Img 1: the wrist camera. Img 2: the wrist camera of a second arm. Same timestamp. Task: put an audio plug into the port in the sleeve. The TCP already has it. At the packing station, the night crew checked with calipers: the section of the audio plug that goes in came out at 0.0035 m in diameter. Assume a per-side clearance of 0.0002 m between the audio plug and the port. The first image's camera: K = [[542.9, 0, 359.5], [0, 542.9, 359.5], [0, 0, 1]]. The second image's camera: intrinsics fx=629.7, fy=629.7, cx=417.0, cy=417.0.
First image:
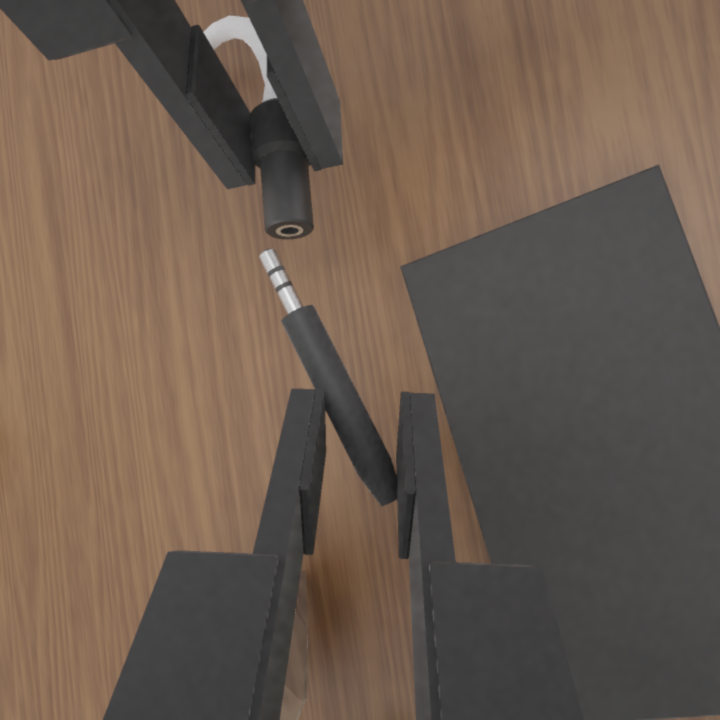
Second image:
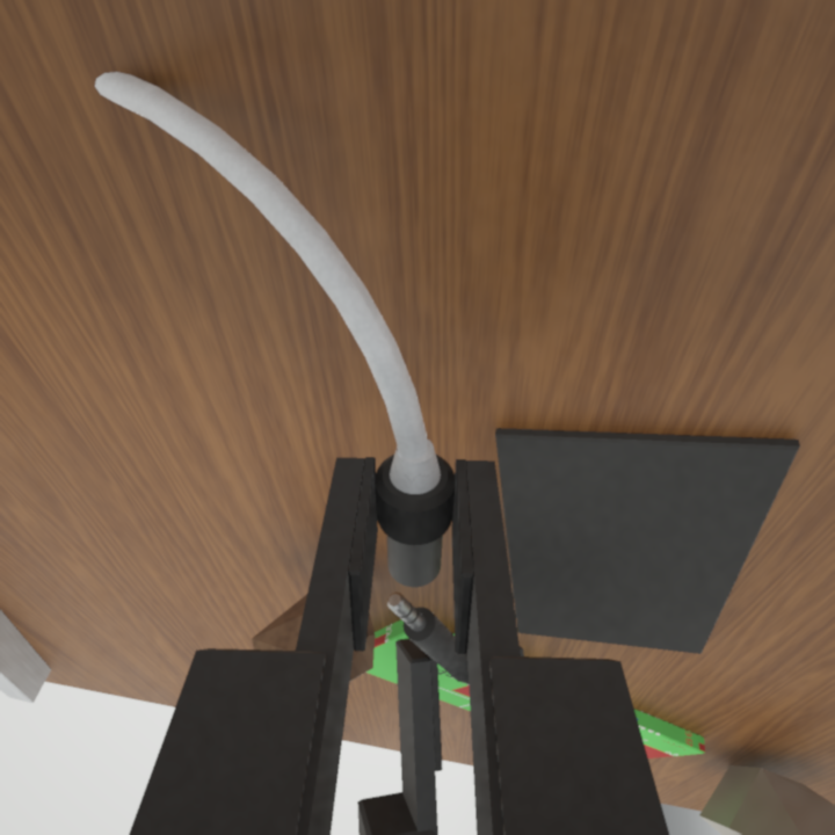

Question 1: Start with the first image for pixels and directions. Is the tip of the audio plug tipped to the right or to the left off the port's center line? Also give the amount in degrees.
21.7° left

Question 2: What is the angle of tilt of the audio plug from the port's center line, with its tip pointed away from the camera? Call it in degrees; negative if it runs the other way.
-0.8

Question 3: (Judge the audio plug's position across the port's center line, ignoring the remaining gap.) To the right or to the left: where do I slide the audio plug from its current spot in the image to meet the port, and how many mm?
To the right, 5 mm

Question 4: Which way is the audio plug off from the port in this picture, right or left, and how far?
Left, 5 mm

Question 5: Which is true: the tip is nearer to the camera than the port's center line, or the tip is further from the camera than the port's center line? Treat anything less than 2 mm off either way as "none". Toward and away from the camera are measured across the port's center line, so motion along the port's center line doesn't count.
Nearer

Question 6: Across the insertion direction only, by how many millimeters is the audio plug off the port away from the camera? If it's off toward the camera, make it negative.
-3 mm
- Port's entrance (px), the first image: (289, 230)
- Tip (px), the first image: (266, 251)
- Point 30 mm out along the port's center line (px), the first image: (301, 373)
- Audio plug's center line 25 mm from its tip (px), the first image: (322, 363)
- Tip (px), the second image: (394, 600)
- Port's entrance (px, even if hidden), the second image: (414, 564)
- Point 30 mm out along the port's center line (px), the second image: (414, 637)
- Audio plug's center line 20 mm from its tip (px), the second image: (428, 632)
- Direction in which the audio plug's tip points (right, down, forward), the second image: [-0.34, -0.57, -0.75]
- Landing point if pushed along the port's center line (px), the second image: (394, 585)
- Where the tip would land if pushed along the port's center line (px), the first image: (264, 225)
